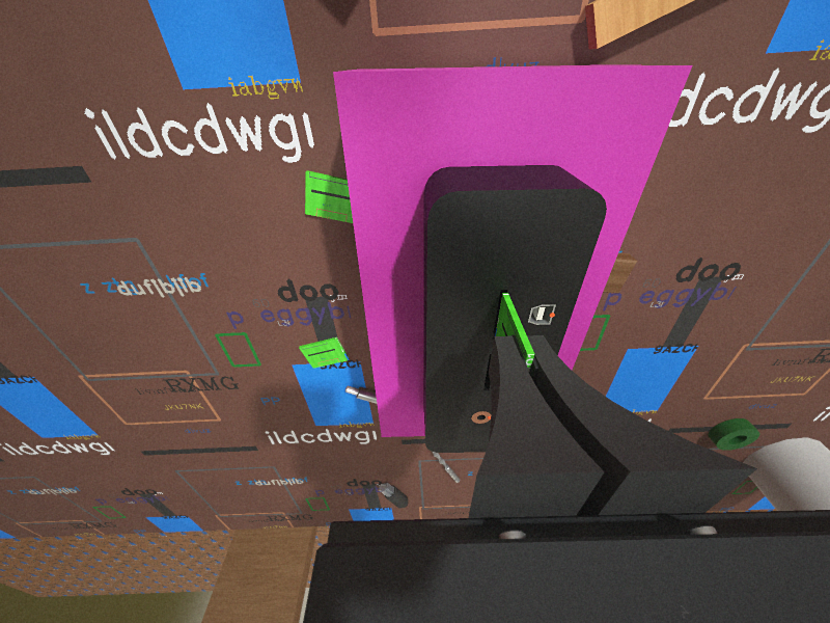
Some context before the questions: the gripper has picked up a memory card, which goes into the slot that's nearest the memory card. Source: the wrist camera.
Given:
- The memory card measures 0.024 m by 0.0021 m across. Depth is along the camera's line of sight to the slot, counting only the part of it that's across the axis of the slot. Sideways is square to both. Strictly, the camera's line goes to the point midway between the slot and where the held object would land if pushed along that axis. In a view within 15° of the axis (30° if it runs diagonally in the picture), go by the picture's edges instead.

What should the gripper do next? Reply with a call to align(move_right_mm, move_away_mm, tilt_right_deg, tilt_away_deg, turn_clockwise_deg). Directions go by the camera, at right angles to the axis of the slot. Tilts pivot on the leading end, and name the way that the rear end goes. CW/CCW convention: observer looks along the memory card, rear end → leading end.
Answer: align(0.0, 0.0, 0, 0, 0)

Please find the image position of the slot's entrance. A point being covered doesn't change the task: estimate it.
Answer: (499,315)

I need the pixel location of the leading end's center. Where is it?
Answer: (500,318)

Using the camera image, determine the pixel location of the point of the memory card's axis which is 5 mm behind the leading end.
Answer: (503,326)

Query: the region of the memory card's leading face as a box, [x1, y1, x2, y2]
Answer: [493, 293, 508, 341]

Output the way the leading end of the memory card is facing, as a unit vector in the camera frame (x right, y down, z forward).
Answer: [-0.02, -0.60, 0.80]

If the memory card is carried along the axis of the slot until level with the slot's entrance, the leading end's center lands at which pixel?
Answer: (499,315)

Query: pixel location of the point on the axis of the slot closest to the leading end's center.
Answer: (500,318)
